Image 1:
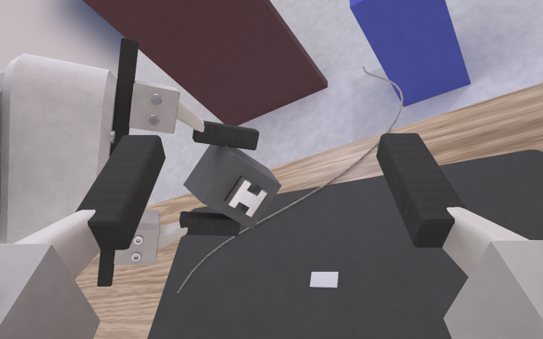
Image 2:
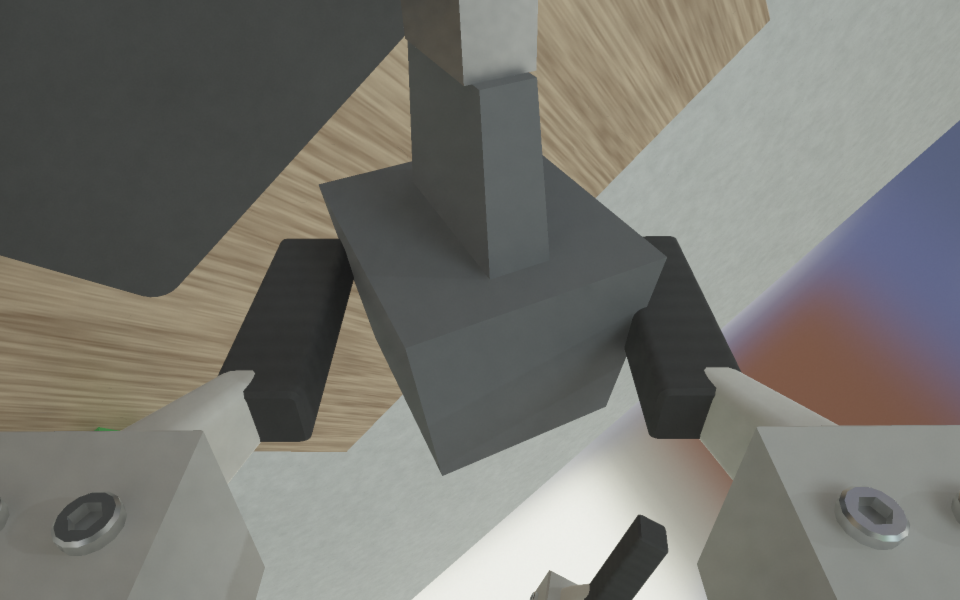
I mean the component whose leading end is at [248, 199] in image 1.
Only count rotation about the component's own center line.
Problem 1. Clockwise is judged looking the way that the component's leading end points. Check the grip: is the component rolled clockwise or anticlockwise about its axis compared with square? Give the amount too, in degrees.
Anticlockwise, 25 degrees
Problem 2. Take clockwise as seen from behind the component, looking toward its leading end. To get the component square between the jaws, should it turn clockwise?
Yes
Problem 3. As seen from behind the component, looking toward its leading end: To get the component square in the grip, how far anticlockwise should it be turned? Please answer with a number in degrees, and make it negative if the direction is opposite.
-25
